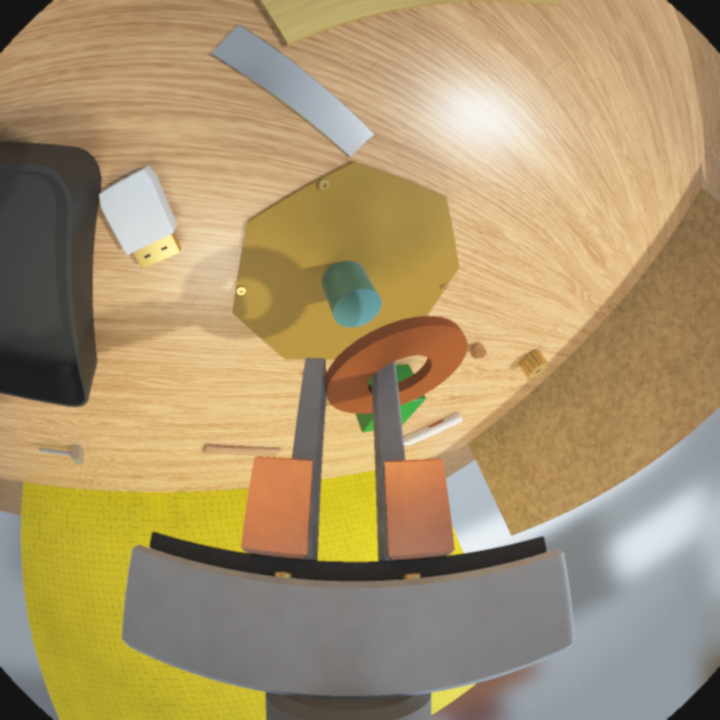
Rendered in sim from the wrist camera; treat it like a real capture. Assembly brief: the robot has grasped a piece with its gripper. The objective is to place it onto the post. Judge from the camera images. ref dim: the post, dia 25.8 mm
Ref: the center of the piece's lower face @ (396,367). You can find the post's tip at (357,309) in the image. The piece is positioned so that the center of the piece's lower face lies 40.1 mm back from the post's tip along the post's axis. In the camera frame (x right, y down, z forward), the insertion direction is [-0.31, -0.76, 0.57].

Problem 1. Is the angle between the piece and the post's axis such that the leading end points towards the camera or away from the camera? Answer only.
towards
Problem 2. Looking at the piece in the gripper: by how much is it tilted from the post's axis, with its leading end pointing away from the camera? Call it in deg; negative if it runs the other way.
-2.9
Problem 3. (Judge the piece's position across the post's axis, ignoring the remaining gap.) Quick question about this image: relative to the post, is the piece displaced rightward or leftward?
It's displaced rightward.
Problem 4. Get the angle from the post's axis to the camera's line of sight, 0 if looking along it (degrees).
46.0 deg
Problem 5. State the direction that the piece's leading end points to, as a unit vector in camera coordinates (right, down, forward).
[-0.30, -0.80, 0.53]
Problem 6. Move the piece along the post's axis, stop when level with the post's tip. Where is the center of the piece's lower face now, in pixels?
(366,305)
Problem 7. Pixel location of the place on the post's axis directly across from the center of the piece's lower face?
(386,371)
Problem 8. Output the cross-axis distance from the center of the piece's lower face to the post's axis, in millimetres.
4.5 mm
